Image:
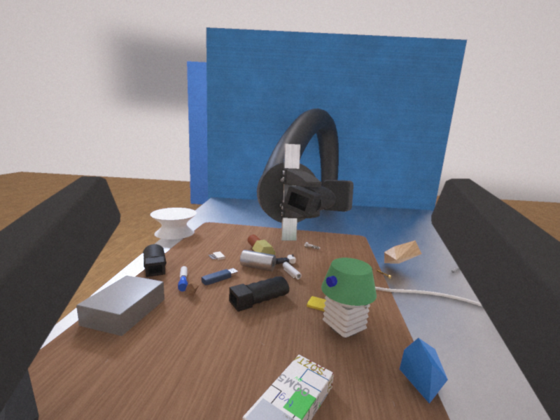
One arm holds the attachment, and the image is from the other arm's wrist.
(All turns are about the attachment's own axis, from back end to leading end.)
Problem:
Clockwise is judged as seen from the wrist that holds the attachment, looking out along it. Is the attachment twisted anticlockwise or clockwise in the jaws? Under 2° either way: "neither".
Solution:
anticlockwise
